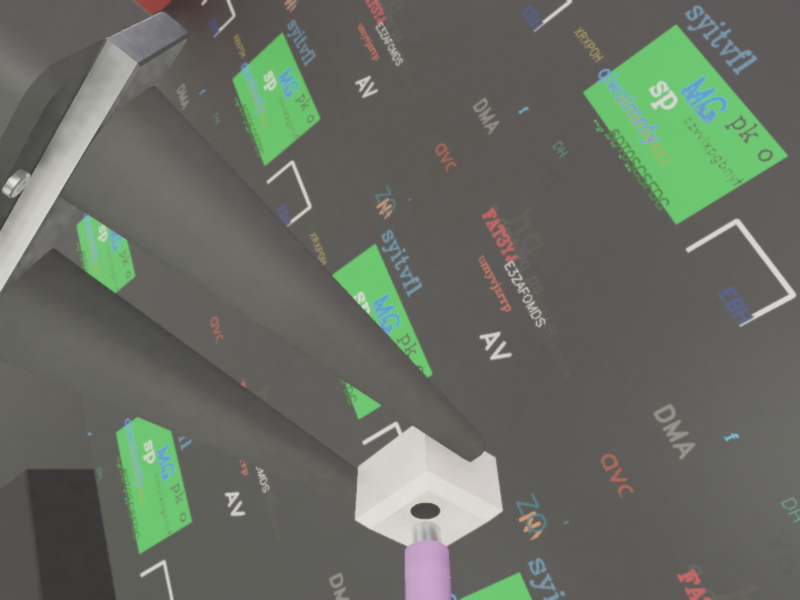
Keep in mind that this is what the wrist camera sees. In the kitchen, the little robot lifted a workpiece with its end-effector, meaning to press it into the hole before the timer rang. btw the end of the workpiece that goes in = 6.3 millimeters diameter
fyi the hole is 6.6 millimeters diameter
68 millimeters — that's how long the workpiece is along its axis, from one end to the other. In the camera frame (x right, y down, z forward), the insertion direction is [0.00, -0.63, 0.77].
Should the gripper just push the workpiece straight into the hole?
Yes. It's lined up and straight, so slide it straight in.
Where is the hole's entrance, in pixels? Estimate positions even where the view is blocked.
(425, 511)
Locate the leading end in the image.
(426, 528)
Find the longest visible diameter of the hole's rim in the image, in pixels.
30 px
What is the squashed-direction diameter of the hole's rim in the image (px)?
17 px
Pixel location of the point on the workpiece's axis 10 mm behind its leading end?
(427, 573)
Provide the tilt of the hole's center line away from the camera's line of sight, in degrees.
57.3°
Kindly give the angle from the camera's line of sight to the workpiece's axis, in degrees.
58.9°
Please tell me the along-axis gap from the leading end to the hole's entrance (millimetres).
4 mm
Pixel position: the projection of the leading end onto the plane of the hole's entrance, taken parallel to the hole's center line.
(425, 511)
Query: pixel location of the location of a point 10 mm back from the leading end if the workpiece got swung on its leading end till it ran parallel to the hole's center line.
(427, 573)
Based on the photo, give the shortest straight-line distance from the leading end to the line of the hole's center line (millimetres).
0 mm
